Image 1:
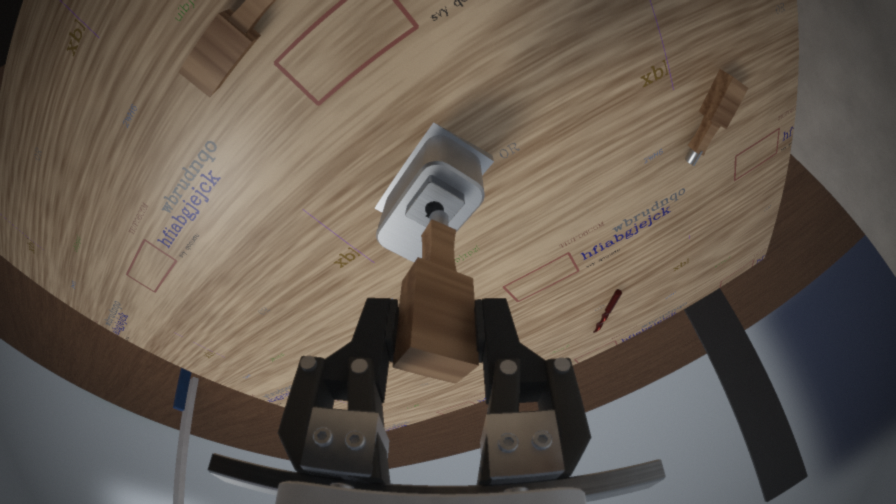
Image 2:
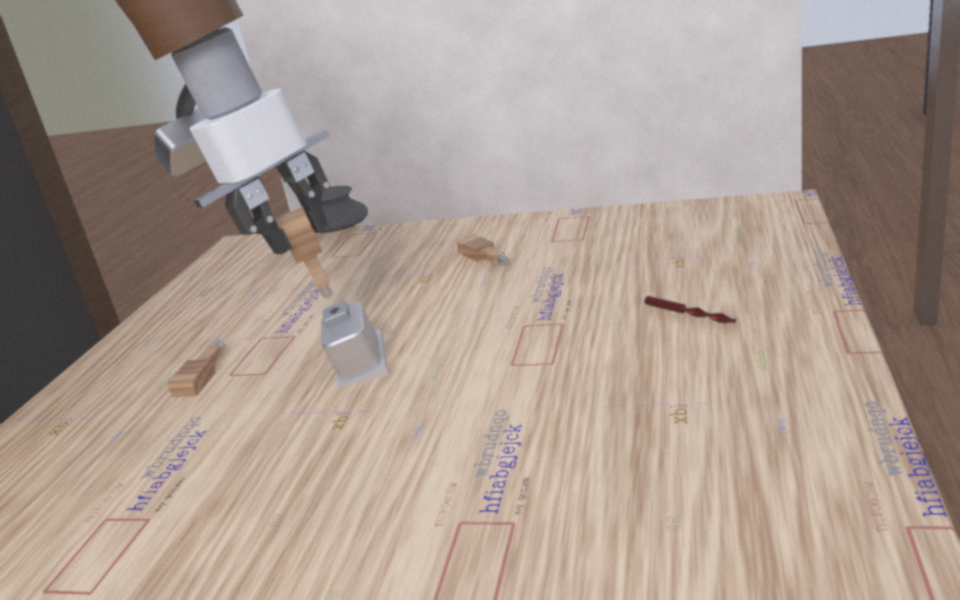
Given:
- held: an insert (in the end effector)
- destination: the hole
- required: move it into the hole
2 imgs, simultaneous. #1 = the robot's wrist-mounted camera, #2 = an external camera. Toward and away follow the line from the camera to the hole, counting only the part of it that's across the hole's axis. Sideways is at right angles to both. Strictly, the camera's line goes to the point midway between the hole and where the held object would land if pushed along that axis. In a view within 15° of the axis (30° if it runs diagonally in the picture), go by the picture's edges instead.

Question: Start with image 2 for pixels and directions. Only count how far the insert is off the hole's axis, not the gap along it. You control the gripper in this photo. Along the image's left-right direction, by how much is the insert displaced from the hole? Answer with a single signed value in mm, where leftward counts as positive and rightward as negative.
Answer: -1.0 mm
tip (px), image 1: (439, 217)
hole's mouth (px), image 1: (434, 209)
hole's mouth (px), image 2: (334, 310)
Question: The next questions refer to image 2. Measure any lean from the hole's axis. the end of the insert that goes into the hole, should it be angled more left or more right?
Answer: right
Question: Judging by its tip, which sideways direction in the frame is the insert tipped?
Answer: Left
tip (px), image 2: (328, 295)
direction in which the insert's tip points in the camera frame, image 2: [0.31, 0.84, 0.45]
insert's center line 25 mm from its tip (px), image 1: (437, 256)
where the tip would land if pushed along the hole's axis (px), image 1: (440, 203)
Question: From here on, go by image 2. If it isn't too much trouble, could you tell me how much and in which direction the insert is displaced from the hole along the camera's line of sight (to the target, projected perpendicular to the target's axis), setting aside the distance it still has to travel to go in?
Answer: 4.4 mm away from the camera
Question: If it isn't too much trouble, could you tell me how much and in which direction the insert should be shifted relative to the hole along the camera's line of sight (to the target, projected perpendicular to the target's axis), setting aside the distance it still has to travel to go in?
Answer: 4.4 mm toward the camera
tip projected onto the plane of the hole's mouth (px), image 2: (334, 307)
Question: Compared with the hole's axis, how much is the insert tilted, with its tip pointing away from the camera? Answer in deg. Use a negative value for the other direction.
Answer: 1
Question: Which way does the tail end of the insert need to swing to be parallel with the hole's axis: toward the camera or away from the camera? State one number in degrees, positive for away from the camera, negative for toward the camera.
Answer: 1
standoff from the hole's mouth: 12.0 mm
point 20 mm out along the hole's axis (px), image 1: (432, 234)
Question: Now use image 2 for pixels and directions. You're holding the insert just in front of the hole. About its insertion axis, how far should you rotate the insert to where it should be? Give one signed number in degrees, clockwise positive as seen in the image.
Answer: +6°
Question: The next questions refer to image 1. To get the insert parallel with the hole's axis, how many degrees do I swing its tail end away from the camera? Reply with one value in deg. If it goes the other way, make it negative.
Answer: -2
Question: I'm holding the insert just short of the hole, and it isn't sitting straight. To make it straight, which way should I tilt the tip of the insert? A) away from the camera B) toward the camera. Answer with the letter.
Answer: A
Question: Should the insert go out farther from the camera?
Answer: Yes
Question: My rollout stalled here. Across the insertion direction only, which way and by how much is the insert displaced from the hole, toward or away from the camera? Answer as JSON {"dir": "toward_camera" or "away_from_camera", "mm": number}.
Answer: {"dir": "toward_camera", "mm": 3.8}
